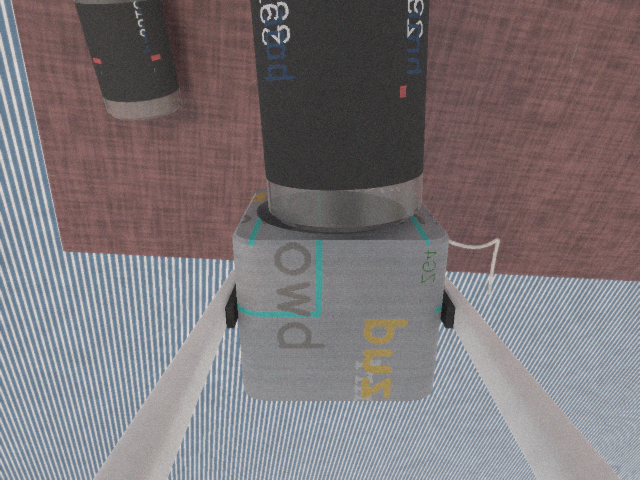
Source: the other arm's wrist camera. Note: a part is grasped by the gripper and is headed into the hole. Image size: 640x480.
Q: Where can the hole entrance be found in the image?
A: x=330, y=208

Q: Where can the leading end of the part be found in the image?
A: x=344, y=209

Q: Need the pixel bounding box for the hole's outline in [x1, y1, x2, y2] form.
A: [256, 190, 405, 233]

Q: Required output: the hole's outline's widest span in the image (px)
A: 149 px

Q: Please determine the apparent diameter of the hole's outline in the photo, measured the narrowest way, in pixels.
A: 43 px

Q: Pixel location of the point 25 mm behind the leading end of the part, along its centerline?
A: x=342, y=121

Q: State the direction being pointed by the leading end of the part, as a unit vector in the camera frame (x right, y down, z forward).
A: [0.05, 0.93, 0.35]

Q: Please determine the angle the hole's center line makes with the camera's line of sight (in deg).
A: 73°

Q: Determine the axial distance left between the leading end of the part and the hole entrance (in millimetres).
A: 1 mm

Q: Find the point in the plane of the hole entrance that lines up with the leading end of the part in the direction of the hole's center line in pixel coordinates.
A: x=344, y=213

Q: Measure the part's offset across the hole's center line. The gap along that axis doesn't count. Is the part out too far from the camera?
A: No

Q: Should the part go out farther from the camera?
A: Yes

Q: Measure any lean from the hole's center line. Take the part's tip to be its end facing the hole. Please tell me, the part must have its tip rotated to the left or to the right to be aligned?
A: To the left.

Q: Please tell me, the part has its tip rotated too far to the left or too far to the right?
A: Too far to the right.
